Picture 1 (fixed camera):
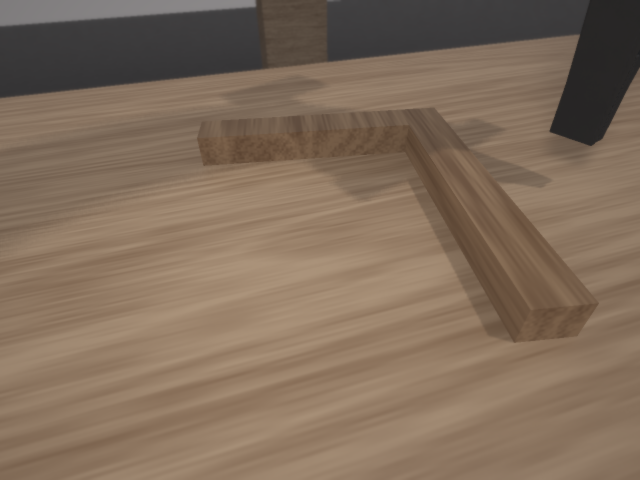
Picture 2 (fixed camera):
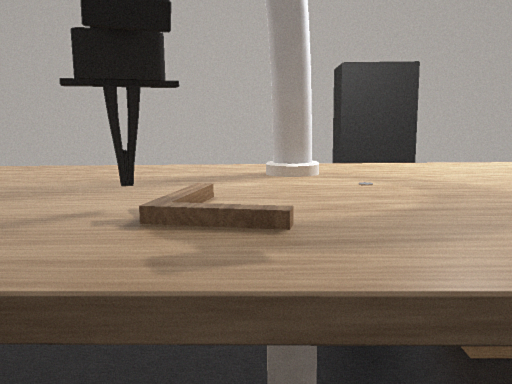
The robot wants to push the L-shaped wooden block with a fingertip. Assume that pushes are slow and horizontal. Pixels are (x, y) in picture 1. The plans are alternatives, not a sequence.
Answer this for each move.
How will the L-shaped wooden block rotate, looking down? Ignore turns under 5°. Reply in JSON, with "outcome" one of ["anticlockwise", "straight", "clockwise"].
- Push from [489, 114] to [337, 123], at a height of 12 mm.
{"outcome": "anticlockwise"}
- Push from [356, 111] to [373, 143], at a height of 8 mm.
{"outcome": "straight"}
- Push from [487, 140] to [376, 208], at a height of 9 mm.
{"outcome": "clockwise"}
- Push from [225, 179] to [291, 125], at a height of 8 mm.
{"outcome": "clockwise"}
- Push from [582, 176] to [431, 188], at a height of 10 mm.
{"outcome": "clockwise"}
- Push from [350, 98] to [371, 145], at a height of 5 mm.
{"outcome": "straight"}
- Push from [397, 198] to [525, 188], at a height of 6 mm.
{"outcome": "anticlockwise"}
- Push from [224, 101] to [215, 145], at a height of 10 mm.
{"outcome": "anticlockwise"}
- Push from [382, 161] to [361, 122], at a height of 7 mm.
{"outcome": "straight"}
